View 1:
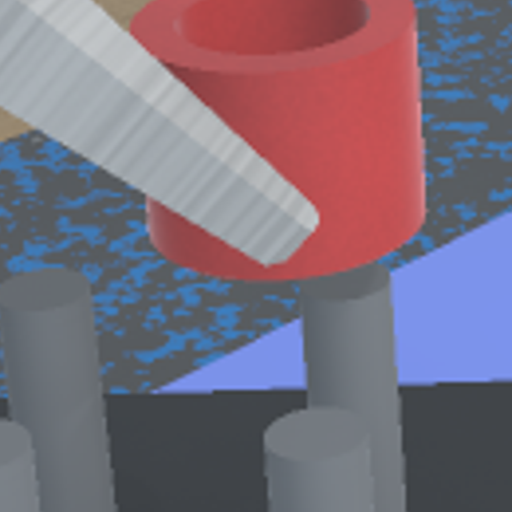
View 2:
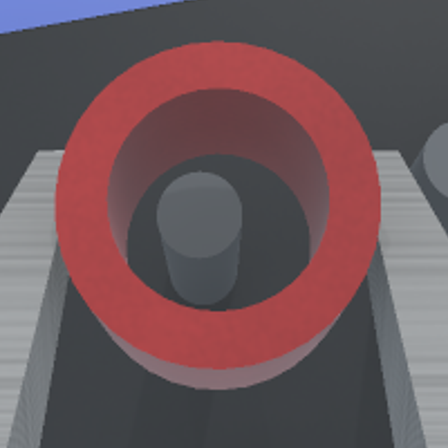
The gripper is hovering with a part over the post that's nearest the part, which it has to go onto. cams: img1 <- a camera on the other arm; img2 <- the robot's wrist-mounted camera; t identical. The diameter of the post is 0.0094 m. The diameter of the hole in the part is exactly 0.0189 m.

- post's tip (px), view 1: (344, 279)
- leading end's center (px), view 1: (288, 219)
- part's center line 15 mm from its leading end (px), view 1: (278, 82)
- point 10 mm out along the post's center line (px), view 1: (338, 190)
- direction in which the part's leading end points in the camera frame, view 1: [0.01, 0.93, 0.37]
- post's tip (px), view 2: (199, 214)
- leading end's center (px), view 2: (218, 244)
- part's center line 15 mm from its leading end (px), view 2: (218, 212)
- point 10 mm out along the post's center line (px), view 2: (198, 193)
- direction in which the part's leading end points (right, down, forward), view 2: [-0.02, 0.45, 0.90]
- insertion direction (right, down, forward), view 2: [-0.02, 0.44, 0.90]
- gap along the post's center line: 7.5 mm
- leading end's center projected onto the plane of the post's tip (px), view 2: (218, 257)
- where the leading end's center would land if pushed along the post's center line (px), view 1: (294, 286)

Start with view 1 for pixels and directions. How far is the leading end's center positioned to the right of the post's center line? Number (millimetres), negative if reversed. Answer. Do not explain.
-5.1

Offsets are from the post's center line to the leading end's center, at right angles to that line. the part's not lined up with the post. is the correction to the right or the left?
to the right

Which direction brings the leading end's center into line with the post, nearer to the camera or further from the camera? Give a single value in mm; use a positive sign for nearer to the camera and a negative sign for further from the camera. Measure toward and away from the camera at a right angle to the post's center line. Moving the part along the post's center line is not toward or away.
-0.5

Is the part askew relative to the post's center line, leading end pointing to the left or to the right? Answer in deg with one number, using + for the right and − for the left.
0

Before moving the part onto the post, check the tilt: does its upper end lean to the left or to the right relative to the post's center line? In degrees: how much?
0 deg
